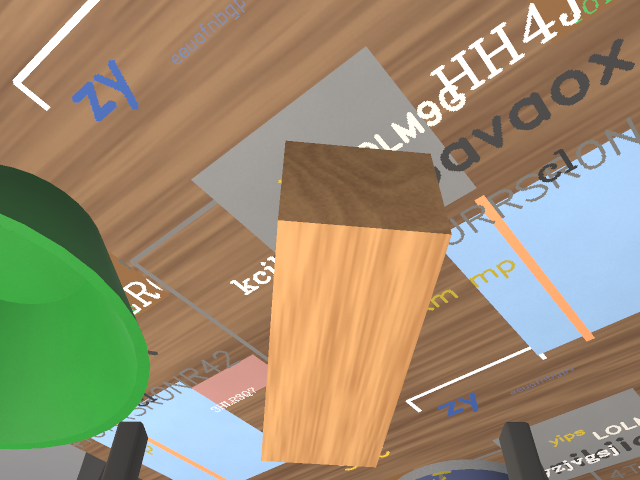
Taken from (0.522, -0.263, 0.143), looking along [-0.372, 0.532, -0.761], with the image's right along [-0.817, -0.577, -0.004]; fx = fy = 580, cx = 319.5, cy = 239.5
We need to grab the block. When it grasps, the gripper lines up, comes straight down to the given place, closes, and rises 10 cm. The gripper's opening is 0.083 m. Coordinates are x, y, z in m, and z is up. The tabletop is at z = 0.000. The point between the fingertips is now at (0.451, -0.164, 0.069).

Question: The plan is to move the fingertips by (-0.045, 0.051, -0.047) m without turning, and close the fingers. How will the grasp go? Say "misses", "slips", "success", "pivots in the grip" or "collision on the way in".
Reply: success
